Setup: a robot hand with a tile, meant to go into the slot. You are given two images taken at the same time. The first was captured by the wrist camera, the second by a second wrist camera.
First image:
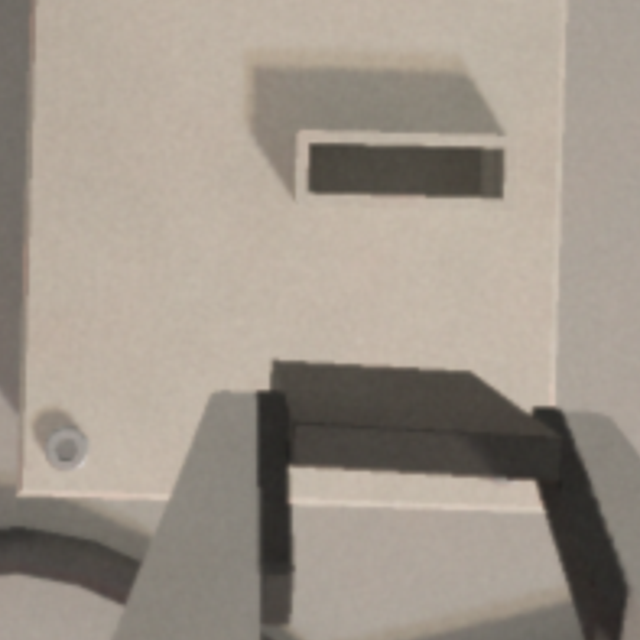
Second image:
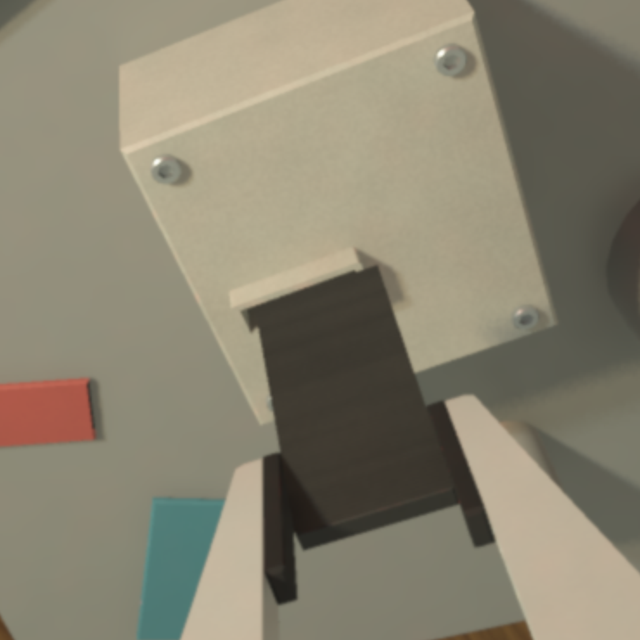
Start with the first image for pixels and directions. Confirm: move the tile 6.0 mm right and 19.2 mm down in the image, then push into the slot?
Not yet. That move goes the wrong way. Shift the tile 6.0 mm right and 19.2 mm up in the image. Then guide it straight in.
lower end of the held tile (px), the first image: (369,382)
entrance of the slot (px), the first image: (406,170)
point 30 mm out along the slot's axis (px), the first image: (442,174)
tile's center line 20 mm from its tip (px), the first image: (392,410)
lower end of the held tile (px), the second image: (318,292)
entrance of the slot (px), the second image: (302,302)
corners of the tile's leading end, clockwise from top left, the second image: (253,304), (377,263), (383,280), (260,320)
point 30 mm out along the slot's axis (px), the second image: (329,422)
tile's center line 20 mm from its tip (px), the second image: (342,386)
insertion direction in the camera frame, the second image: [-0.07, -0.58, 0.81]
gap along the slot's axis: 24.6 mm
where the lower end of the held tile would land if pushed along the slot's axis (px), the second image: (295,202)
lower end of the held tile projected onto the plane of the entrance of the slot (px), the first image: (349,352)
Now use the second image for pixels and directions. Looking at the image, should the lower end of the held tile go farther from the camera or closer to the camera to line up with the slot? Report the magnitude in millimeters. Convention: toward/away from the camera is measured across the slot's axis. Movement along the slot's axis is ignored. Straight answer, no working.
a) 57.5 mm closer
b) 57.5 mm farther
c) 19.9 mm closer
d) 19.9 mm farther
d
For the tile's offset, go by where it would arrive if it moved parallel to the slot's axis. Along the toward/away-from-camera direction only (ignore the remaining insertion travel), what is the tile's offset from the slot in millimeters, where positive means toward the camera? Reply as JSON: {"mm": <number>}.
{"mm": 19.9}
